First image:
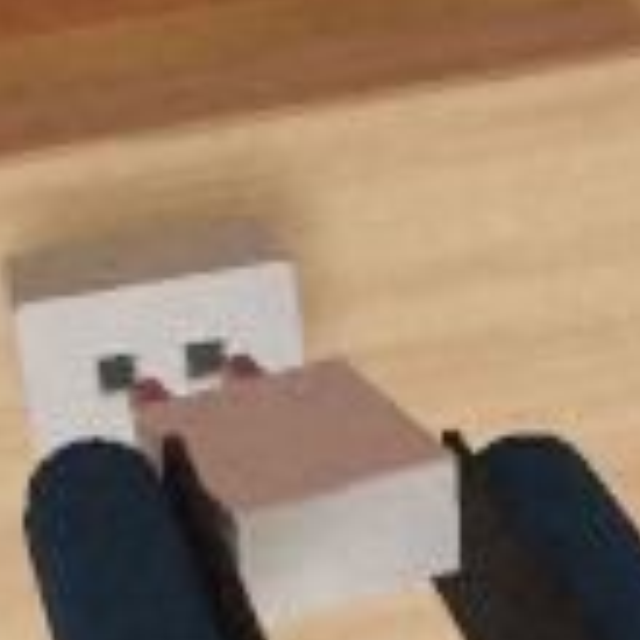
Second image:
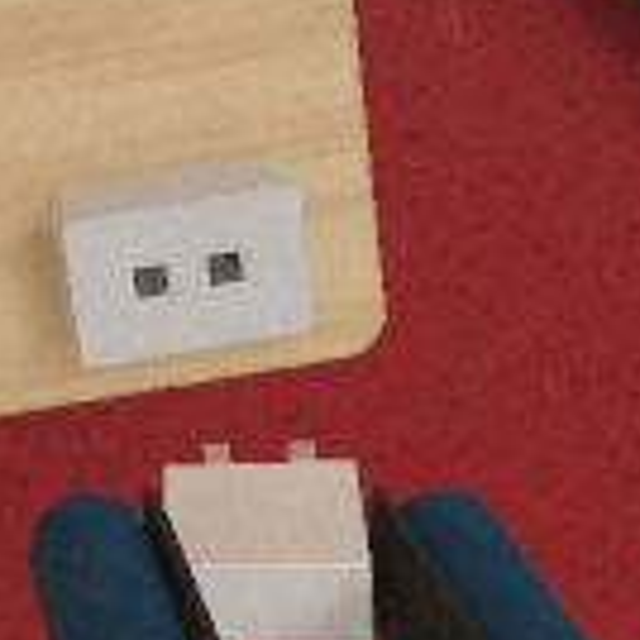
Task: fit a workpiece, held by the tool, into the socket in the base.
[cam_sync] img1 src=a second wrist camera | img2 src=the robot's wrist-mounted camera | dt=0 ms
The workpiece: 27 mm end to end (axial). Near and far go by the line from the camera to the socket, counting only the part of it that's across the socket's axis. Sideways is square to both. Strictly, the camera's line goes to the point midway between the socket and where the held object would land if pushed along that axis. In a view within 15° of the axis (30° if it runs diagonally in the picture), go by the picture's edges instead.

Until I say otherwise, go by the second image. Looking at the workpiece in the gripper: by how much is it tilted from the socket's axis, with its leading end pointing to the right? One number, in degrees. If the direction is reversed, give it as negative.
+11.9
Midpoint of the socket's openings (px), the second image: [188, 277]
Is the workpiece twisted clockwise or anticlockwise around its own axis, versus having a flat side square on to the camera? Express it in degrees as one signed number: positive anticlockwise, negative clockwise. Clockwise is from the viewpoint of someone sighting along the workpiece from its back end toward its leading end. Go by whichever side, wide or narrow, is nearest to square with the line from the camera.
+1.2
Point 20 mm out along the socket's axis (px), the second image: [233, 356]
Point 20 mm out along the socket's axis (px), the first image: [211, 480]
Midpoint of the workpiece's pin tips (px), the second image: [259, 454]
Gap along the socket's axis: 22 mm
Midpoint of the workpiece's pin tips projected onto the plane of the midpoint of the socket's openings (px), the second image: [209, 360]
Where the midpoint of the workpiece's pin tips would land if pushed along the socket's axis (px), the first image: [137, 268]
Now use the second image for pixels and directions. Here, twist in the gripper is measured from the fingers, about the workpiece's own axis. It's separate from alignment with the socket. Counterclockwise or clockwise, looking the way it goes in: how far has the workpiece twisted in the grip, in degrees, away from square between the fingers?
counterclockwise, 8.2 degrees
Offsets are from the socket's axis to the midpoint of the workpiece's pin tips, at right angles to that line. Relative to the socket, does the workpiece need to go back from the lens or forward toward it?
Forward toward the lens, 10 mm.
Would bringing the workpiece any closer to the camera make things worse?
No
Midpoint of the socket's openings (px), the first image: [163, 368]
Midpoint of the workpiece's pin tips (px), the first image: [188, 381]
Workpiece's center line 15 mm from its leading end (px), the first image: [272, 465]
